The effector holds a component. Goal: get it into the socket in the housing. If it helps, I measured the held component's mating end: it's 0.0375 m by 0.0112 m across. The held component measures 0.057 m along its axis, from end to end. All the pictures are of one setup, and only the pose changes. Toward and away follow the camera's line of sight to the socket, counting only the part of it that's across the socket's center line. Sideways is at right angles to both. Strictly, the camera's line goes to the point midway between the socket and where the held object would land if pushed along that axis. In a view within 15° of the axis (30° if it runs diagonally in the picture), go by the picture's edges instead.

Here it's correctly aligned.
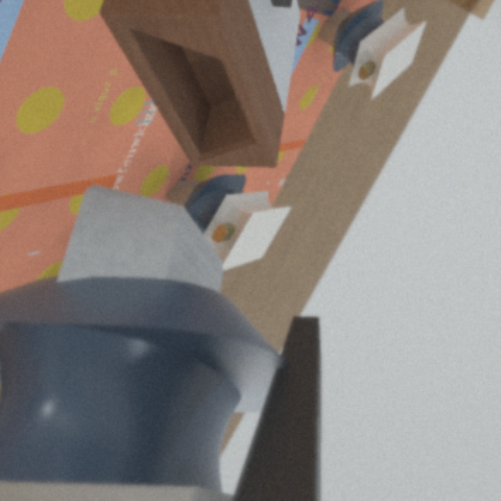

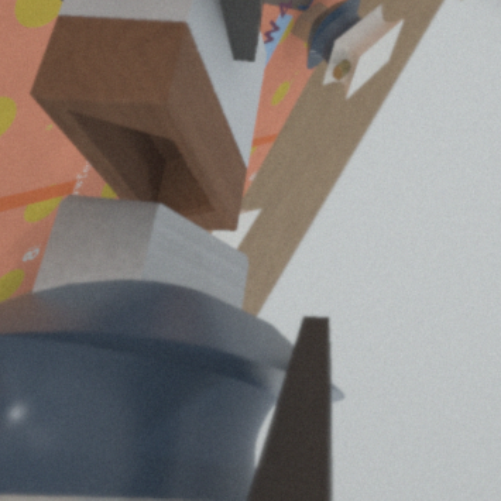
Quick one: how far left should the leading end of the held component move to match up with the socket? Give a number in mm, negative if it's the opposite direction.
6.0
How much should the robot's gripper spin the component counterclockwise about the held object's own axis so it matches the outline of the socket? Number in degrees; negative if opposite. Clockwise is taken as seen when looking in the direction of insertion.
-22
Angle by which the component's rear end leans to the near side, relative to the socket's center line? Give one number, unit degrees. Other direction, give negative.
0
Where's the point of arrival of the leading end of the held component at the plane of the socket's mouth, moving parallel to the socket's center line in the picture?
[190, 184]

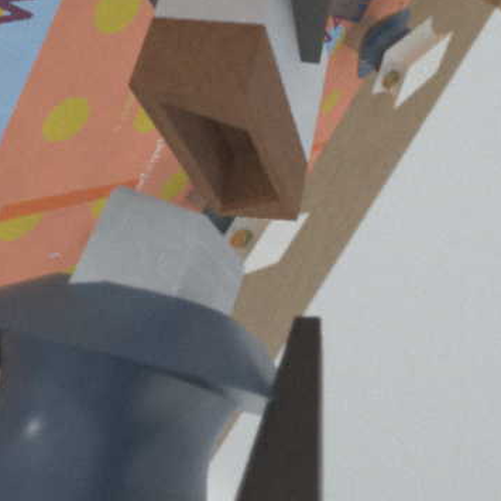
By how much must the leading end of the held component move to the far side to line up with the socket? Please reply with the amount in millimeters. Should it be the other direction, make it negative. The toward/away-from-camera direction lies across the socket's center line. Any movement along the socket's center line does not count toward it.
5.6
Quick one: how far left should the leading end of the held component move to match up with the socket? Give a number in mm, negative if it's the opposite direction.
-1.9
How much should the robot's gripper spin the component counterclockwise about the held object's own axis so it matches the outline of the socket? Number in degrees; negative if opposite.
0
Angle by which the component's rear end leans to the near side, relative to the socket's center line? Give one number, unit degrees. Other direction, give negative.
-5
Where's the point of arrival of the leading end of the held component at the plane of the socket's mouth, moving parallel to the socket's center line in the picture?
[219, 150]

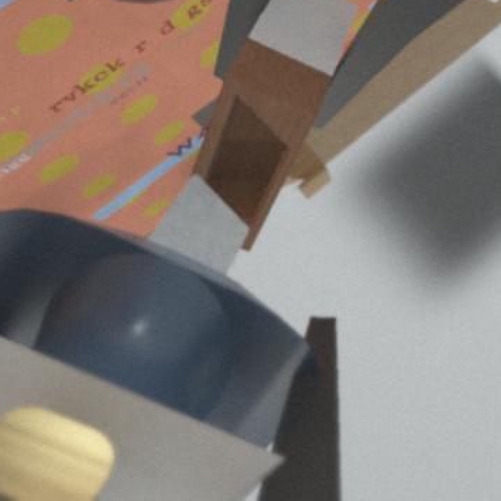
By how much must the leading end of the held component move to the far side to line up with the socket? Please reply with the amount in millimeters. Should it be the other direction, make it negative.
9.3
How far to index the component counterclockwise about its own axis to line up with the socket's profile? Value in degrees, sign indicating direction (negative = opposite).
1
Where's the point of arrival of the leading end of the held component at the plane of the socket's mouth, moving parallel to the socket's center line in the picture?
[249, 147]

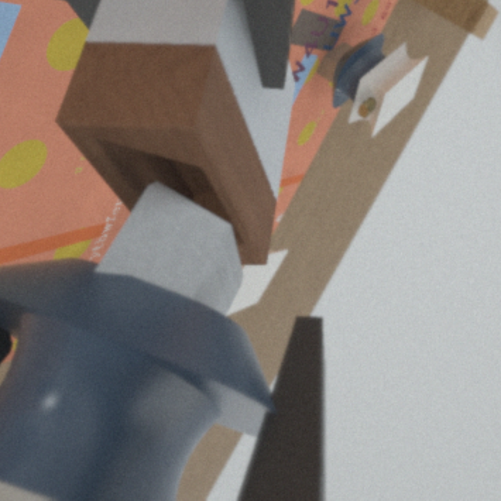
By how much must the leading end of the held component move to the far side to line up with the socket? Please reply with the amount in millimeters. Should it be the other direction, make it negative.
-3.2
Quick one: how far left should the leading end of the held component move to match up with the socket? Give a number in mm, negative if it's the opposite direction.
5.2
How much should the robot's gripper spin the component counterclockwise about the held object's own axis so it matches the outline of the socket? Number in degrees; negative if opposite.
9
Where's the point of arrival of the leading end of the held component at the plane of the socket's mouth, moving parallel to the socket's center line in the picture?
[211, 222]

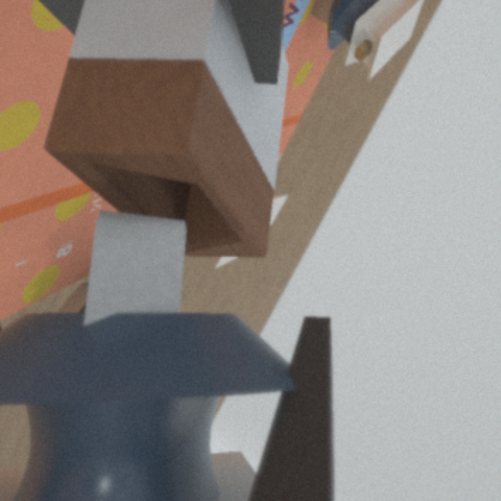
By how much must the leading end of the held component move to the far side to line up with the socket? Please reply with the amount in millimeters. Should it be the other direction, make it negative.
-1.8
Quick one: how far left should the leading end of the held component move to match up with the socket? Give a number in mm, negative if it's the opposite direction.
-4.2
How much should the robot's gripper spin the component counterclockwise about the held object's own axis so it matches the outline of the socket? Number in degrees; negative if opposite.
21
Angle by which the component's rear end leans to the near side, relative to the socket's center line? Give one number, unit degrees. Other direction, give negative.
-9
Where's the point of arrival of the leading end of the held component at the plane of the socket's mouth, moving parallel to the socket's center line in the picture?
[149, 215]

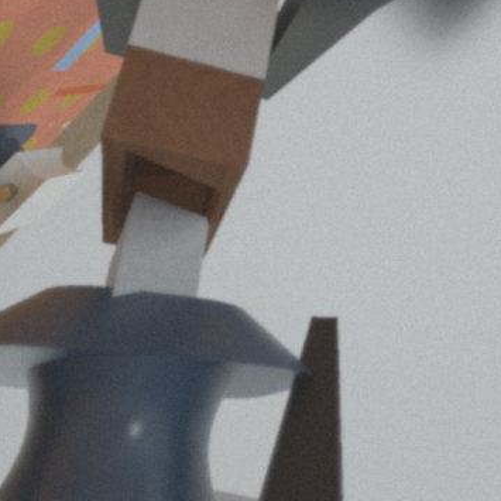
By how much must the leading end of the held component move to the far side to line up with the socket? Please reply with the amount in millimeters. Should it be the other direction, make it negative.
-3.5
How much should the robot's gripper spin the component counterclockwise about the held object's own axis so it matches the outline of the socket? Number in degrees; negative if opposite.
4
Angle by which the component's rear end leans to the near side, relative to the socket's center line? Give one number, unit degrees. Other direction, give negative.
-1
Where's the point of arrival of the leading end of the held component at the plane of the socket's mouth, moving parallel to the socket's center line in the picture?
[162, 218]
